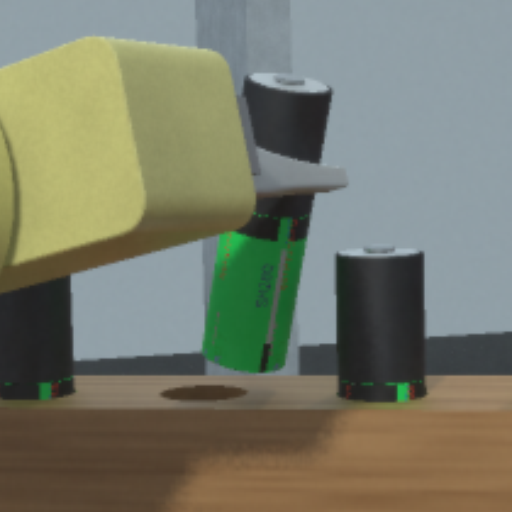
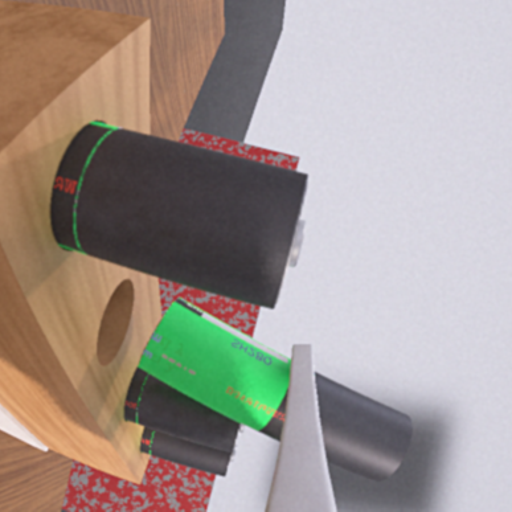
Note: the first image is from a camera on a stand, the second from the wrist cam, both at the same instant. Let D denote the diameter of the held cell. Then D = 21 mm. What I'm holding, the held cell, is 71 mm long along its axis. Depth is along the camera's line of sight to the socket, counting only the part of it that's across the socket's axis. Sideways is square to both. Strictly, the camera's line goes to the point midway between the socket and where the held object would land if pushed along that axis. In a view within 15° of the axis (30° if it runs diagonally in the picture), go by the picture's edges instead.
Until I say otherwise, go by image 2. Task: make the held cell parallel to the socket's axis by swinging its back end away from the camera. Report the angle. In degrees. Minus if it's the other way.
-7
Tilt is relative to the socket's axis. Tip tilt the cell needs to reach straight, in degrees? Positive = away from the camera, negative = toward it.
+7°
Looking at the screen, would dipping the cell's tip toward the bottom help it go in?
Yes
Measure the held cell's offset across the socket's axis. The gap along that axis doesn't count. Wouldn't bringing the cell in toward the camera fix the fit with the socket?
Yes
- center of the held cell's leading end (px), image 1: [243, 357]
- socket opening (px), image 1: [203, 393]
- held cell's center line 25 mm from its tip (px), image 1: [258, 262]
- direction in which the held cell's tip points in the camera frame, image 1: [-0.13, 0.94, 0.31]
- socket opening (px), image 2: [116, 322]
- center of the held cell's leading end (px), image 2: [158, 331]
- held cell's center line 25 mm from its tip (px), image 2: [243, 379]
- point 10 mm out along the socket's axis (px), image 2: [155, 335]
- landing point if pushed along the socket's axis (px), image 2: [129, 322]
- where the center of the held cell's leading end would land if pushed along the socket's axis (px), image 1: [243, 389]
